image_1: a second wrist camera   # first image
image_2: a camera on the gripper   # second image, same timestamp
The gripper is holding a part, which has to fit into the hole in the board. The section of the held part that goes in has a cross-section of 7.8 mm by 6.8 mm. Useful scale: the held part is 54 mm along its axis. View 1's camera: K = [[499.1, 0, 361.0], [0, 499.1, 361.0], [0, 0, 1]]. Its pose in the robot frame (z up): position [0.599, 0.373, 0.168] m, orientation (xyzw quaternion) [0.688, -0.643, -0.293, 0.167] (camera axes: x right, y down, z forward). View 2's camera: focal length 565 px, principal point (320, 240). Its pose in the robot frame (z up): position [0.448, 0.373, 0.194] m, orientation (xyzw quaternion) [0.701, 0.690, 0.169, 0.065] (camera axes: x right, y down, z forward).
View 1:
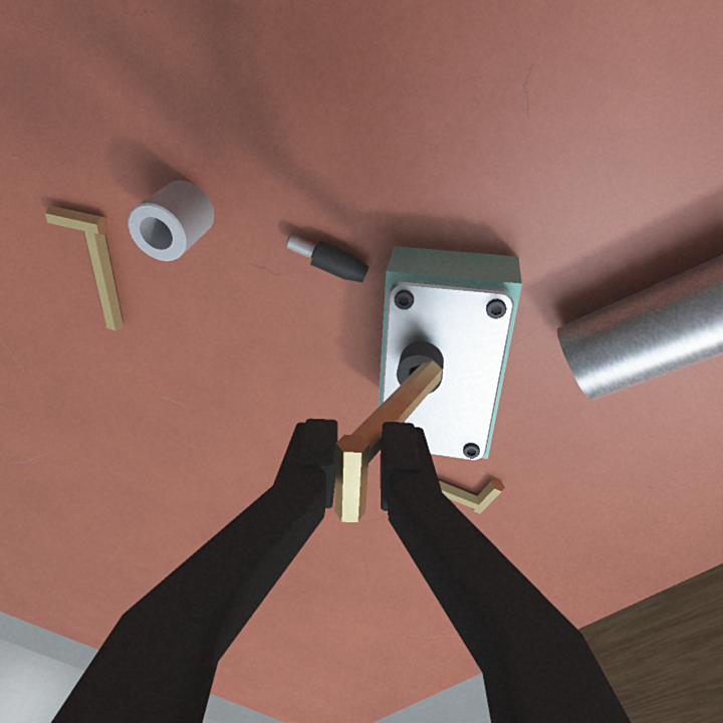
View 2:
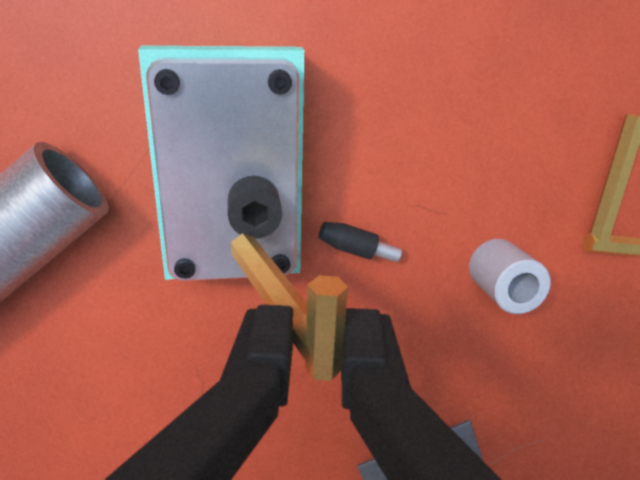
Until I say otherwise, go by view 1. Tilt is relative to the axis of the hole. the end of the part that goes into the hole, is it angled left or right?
right

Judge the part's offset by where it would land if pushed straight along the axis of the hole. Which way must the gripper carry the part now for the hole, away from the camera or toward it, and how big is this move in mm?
Away from the camera, 6.1 mm.

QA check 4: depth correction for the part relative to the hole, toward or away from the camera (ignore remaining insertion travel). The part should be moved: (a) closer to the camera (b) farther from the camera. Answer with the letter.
b
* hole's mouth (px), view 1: (419, 375)
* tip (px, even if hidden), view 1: (431, 371)
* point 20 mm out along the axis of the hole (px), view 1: (413, 408)
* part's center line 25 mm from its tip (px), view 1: (397, 408)
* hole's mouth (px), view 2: (255, 214)
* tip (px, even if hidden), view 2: (242, 245)
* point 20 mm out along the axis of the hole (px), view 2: (258, 249)
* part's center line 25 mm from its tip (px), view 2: (277, 292)
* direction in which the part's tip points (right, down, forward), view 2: [-0.45, -0.45, 0.77]
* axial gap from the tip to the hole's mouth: 6.5 mm
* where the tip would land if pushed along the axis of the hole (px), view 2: (241, 233)
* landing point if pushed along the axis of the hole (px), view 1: (433, 361)

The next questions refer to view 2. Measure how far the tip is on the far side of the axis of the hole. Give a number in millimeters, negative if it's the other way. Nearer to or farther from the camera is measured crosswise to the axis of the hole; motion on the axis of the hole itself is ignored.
5.8

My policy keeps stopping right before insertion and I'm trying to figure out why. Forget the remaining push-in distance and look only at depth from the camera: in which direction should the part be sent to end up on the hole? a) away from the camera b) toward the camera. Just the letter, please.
b
